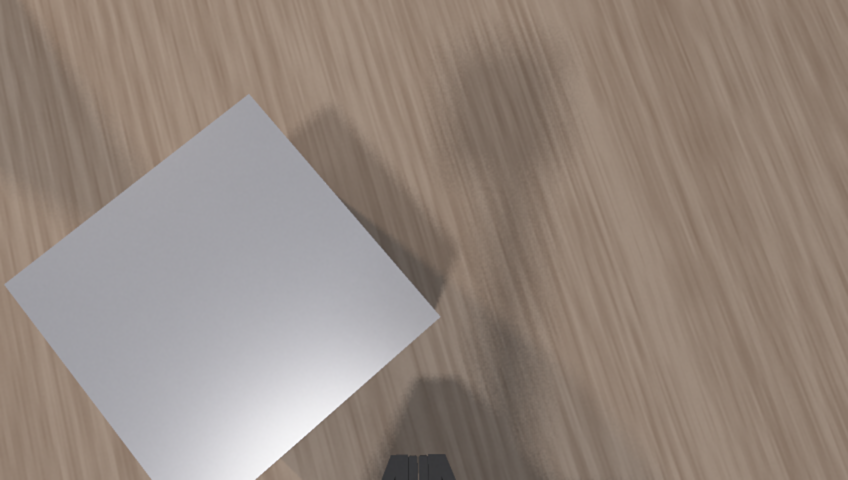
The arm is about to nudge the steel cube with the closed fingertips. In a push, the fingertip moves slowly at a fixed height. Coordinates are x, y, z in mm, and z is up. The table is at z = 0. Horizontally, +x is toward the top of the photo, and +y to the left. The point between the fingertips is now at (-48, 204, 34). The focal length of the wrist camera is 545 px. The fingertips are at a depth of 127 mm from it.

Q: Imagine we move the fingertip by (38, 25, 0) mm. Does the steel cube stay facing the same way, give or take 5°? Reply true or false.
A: false
